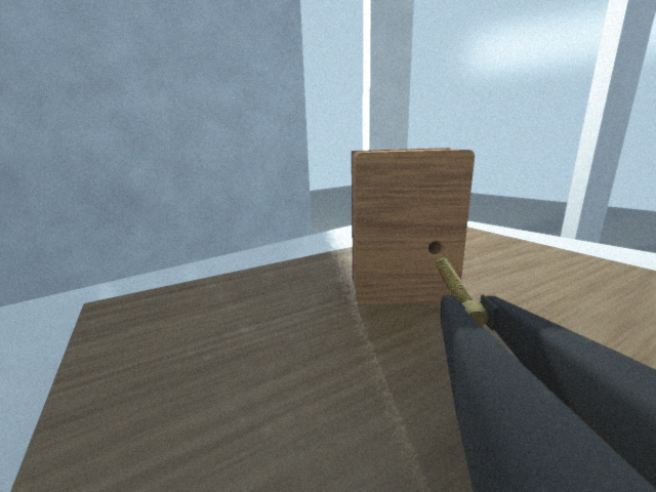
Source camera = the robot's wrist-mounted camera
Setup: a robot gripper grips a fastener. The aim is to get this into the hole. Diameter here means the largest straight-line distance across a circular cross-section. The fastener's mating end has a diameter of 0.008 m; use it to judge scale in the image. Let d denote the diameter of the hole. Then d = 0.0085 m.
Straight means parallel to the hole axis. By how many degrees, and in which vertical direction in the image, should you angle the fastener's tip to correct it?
10° down

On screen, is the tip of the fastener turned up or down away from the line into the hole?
up

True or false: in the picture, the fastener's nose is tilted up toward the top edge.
True

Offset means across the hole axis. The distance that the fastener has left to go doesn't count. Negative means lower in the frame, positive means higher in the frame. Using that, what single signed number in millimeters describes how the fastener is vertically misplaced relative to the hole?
-3.3 mm

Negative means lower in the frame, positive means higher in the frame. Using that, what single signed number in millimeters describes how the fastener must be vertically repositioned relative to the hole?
+3.3 mm
